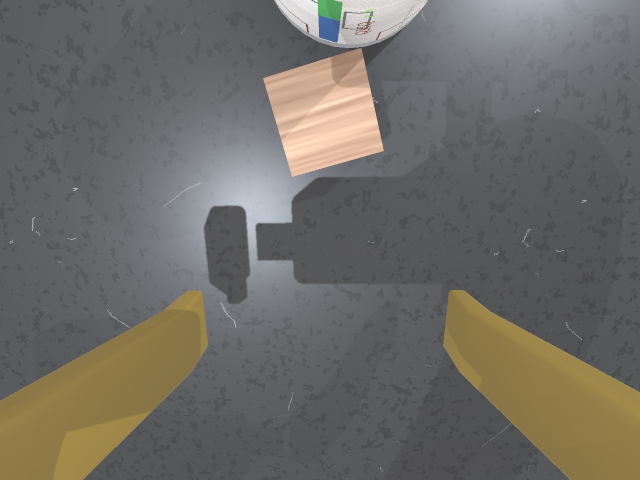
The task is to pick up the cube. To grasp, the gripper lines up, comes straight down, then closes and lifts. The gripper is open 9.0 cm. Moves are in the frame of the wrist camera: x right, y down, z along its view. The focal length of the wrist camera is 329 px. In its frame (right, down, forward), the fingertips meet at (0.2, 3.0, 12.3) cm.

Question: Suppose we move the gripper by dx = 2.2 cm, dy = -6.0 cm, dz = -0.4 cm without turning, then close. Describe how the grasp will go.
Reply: It's held firmly, and lifts cleanly.

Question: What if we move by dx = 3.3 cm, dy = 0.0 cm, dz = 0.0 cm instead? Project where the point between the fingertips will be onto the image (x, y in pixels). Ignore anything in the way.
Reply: (413, 319)
